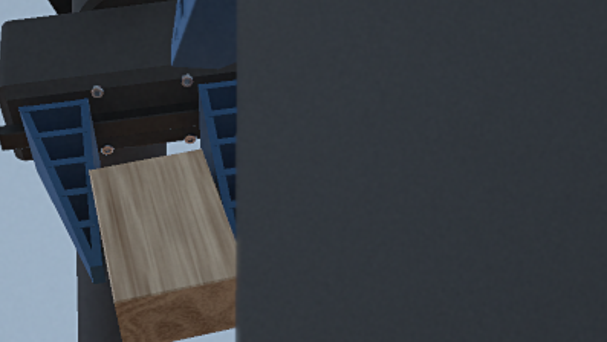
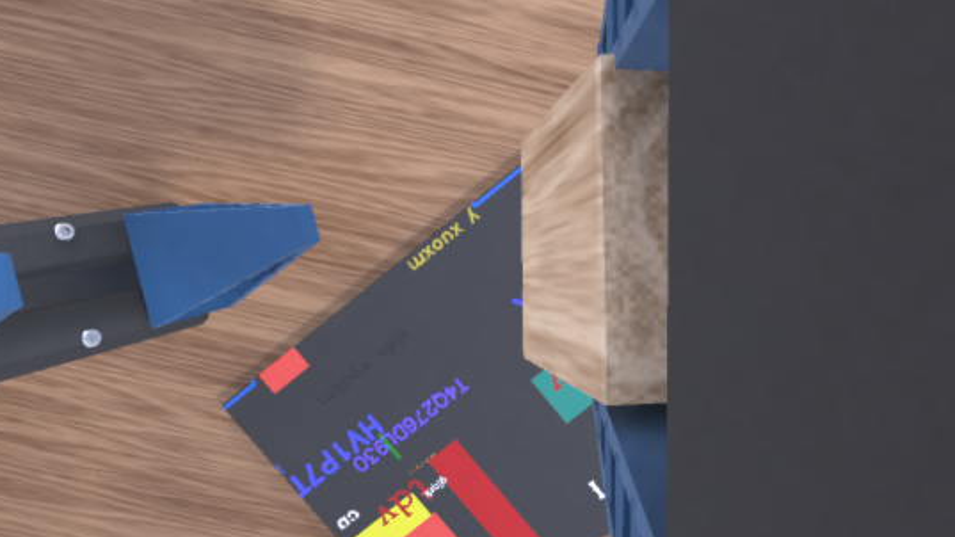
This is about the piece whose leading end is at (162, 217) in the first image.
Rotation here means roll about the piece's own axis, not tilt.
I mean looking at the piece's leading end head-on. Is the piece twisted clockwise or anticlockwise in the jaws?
anticlockwise
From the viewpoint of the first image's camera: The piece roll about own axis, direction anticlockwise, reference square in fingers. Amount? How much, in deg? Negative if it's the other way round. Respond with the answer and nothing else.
5
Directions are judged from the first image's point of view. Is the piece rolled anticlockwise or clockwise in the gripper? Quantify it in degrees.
anticlockwise, 5°
